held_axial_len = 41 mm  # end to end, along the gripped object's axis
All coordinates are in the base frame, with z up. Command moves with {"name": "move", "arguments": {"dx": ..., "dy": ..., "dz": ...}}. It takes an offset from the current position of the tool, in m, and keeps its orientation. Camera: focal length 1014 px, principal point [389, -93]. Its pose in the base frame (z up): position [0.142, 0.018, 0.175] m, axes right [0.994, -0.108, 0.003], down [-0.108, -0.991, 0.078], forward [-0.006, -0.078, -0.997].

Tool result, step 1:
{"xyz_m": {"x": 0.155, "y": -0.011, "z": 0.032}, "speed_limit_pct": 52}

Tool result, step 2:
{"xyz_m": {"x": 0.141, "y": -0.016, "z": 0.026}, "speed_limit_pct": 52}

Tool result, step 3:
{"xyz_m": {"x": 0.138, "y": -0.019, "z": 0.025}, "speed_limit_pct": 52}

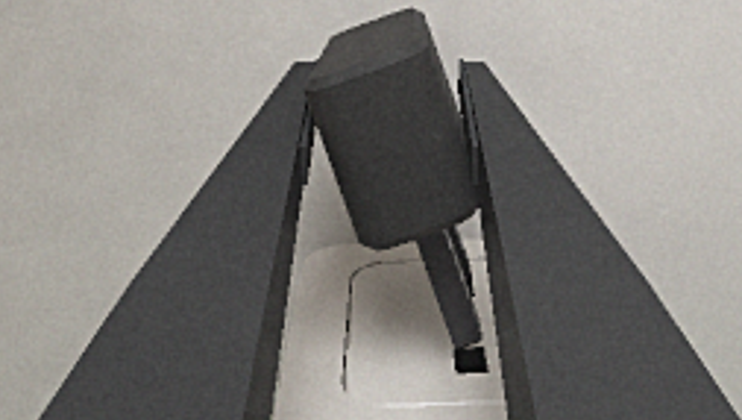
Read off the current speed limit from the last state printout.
52%

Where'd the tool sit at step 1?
{"x": 0.155, "y": -0.011, "z": 0.032}

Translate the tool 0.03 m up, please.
{"name": "move", "arguments": {"dx": 0.000, "dy": 0.000, "dz": 0.030}}

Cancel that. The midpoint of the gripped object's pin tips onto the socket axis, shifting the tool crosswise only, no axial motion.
{"name": "move", "arguments": {"dx": 0.000, "dy": 0.000, "dz": 0.000}}
